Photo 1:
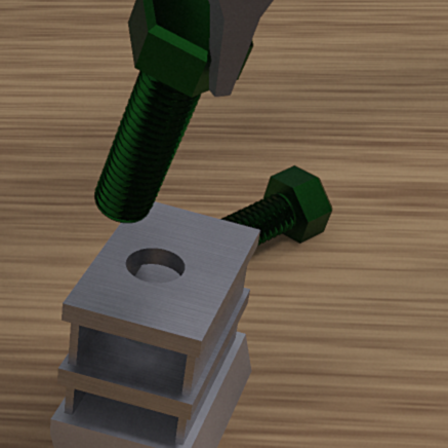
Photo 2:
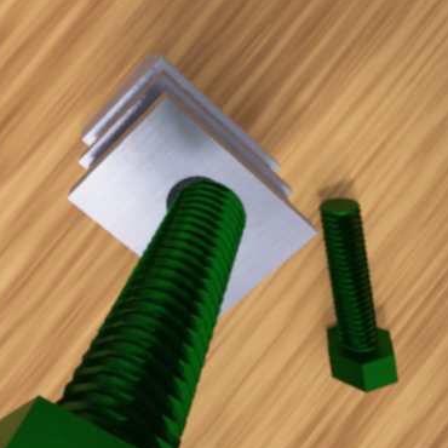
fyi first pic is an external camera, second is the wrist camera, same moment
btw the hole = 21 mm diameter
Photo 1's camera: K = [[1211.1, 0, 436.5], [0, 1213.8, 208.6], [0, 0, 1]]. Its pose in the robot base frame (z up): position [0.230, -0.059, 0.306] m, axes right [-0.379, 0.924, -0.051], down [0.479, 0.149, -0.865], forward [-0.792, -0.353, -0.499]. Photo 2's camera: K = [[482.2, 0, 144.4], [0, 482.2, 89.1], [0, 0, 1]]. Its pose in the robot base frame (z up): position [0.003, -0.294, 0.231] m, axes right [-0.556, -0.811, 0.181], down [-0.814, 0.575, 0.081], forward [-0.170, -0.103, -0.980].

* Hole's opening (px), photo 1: (155, 265)
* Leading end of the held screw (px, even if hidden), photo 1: (122, 201)
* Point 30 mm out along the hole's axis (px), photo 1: (163, 195)
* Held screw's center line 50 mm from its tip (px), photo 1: (161, 105)
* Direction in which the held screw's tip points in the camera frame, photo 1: [-0.42, 0.59, 0.69]
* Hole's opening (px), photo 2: (196, 203)
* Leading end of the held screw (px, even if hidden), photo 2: (210, 211)
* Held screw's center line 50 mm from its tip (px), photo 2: (146, 357)
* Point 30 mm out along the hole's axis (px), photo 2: (207, 258)
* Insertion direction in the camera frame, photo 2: [0.00, -0.28, 0.96]
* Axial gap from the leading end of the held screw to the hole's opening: 30 mm
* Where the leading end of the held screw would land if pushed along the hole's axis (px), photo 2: (198, 163)
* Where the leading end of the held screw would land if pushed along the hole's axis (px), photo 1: (115, 272)
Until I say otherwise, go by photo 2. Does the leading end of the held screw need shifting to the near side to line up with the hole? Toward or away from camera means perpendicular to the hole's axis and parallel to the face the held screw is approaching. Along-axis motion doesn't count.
No
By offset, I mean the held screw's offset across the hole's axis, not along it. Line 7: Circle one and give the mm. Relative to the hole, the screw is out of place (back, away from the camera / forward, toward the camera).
Forward, toward the camera, 14 mm
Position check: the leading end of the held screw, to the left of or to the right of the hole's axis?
Right
